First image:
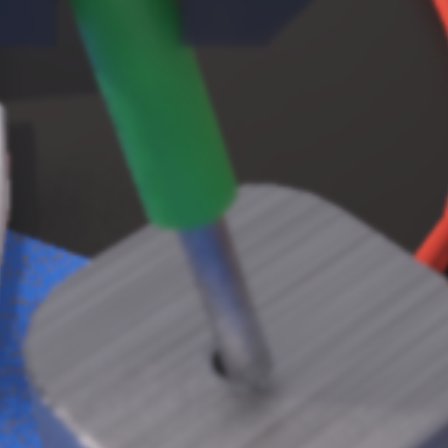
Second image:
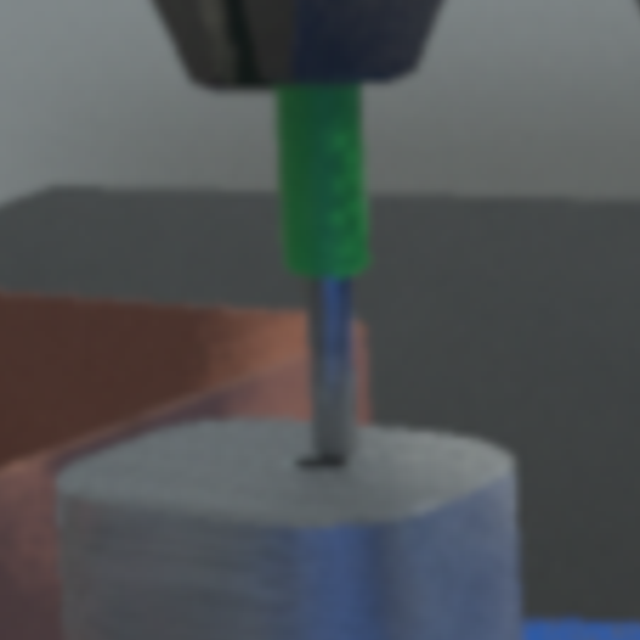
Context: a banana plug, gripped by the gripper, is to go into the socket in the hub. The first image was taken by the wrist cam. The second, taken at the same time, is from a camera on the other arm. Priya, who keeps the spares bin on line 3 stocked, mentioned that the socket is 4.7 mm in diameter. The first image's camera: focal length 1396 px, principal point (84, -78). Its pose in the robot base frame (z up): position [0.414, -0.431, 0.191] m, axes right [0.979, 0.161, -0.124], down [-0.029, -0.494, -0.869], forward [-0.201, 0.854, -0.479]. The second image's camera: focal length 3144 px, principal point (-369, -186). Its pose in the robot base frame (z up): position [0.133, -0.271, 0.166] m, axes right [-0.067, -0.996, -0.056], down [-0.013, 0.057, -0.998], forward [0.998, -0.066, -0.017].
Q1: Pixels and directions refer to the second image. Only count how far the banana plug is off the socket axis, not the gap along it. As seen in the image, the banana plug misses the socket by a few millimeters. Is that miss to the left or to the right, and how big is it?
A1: To the right, 1.3 mm

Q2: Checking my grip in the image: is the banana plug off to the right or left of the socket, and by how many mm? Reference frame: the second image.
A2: Right, 1.3 mm

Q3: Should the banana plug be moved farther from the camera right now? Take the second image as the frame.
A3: No

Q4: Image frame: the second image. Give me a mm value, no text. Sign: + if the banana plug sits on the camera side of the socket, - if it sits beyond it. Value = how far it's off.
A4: -1.7

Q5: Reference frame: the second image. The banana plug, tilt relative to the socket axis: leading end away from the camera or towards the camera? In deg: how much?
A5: Away, 12°

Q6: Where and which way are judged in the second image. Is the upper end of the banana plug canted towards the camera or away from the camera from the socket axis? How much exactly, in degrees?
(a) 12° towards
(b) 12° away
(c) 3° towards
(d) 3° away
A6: a
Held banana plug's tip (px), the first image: (252, 372)
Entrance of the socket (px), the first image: (238, 360)
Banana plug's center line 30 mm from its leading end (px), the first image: (147, 72)
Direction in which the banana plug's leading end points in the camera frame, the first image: [0.31, 0.87, 0.38]
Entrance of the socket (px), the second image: (321, 464)
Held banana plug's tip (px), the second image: (336, 453)
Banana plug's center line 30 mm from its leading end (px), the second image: (319, 131)
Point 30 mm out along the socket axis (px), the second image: (303, 124)
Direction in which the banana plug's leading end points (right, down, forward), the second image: [0.10, 0.97, 0.22]
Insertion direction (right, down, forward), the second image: [0.06, 1.00, 0.02]
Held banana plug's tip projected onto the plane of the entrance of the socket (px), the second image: (336, 459)
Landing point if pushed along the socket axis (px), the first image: (252, 377)

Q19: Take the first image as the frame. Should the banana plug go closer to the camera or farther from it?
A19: Farther

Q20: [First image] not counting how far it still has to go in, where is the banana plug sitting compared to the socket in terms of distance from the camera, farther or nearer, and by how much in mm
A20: nearer, 1.9 mm
